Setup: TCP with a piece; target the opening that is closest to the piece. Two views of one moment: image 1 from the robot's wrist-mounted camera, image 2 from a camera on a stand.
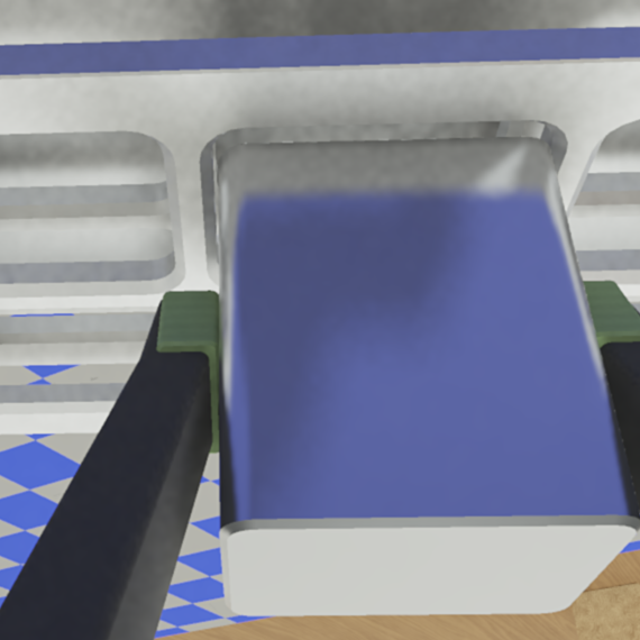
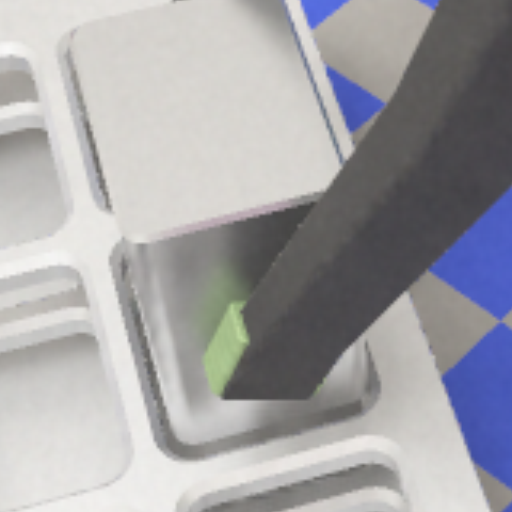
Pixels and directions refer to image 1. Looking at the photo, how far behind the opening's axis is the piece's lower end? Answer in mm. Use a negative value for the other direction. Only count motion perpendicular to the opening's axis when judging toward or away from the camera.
-1
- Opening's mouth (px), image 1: (372,216)
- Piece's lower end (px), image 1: (373,214)
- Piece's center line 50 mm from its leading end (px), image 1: (402,478)
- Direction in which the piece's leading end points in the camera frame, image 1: [0.00, -0.85, 0.53]
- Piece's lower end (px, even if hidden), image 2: (244,319)
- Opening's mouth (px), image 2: (241,321)
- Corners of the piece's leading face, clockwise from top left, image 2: (128,247), (302,203), (368,396), (181,447)
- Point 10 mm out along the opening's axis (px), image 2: (235,291)
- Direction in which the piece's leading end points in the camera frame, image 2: [0.03, 0.58, 0.81]
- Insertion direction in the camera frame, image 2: [0.03, 0.58, 0.82]
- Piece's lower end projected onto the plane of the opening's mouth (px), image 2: (244,320)
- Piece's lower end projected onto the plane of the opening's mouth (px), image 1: (372,213)
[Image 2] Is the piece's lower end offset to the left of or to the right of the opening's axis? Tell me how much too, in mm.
Right, 1 mm
